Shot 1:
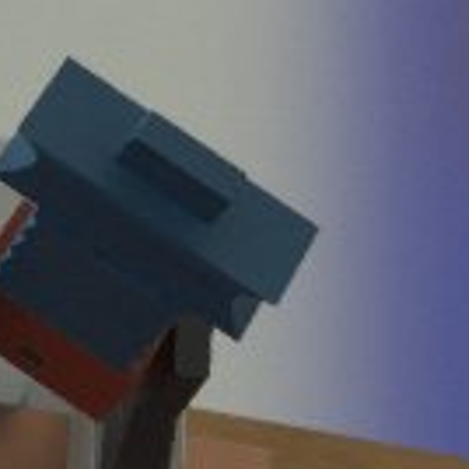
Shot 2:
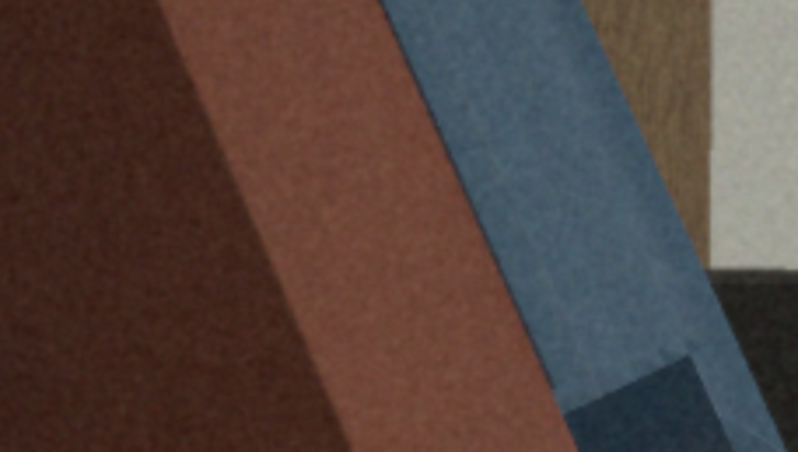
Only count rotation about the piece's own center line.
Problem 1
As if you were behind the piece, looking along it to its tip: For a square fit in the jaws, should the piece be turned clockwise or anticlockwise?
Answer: Clockwise
